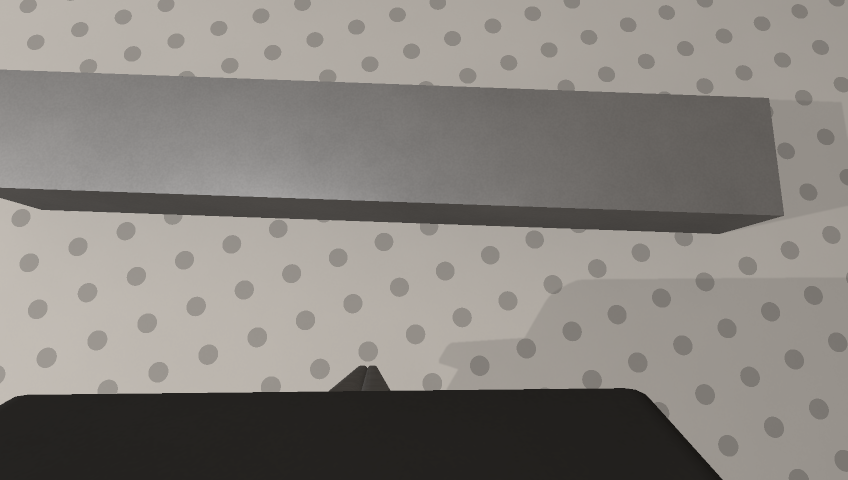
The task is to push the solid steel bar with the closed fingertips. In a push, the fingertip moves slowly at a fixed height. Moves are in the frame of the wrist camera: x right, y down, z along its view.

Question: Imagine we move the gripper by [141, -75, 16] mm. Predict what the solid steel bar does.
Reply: It slides, and turns counterclockwise by about 10° (seen from above).
